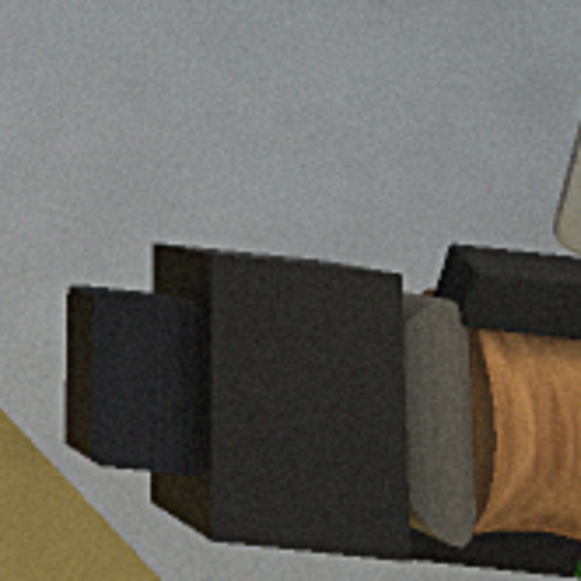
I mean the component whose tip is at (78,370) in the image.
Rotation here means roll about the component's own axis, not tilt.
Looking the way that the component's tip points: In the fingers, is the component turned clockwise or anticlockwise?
clockwise
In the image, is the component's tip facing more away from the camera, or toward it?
toward
